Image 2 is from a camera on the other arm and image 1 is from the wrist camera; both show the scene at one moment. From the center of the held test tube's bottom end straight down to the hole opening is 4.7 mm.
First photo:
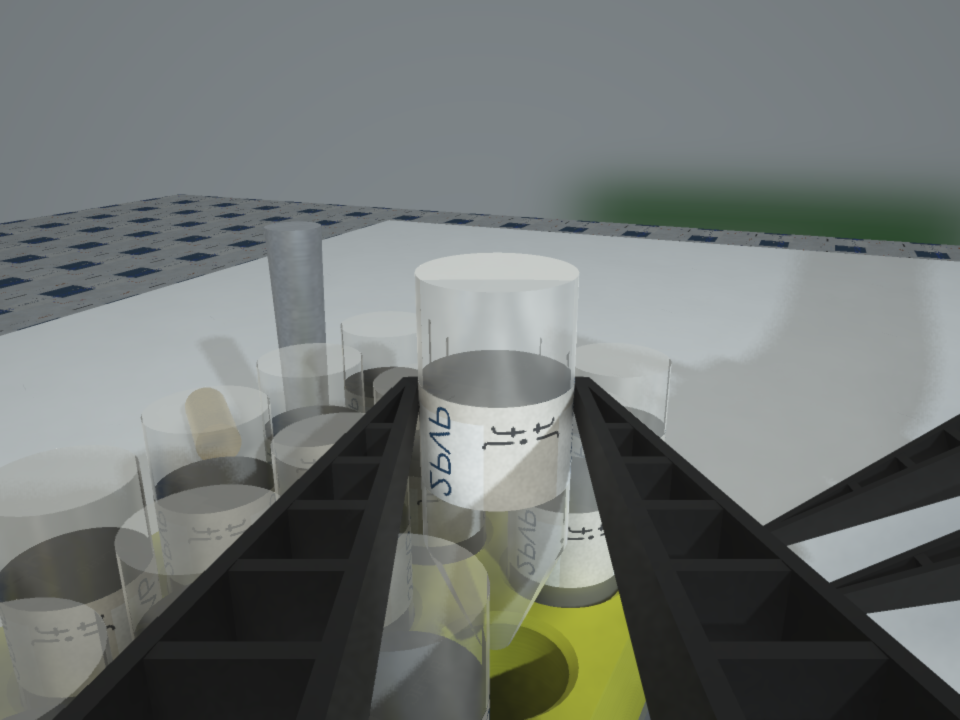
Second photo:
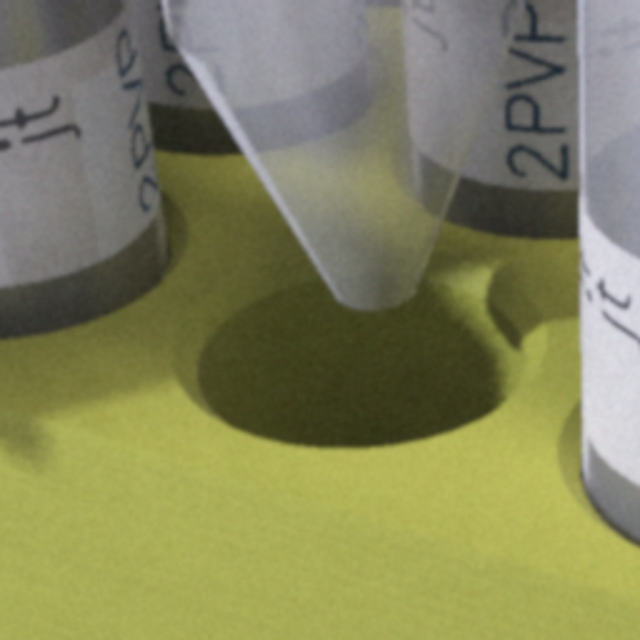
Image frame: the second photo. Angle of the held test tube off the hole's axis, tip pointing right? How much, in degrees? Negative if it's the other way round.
1

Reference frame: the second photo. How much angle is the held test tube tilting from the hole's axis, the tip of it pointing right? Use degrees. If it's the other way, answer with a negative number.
1

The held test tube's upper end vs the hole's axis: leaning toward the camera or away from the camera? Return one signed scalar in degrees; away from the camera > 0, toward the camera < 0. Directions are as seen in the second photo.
0

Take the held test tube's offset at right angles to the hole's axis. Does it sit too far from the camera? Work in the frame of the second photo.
Yes.

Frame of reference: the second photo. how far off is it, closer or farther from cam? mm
farther, 1 mm

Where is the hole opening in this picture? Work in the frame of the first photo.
(500, 661)

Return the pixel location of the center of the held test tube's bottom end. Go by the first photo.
(494, 638)

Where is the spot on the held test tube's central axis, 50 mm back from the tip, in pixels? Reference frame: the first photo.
(495, 420)

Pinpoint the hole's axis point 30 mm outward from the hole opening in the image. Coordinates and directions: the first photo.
(501, 537)

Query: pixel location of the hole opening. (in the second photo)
(360, 341)

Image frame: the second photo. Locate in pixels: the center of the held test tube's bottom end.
(375, 288)

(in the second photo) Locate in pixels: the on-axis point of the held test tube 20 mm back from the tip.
(353, 70)

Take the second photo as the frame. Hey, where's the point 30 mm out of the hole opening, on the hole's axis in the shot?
(331, 13)

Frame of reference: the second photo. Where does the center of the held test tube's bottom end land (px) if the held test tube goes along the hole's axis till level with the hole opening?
(379, 334)

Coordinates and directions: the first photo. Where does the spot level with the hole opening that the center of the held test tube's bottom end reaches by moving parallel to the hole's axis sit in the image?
(494, 656)

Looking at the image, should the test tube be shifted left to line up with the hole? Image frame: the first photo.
No

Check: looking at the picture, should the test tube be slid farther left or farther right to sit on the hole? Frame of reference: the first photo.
Farther right
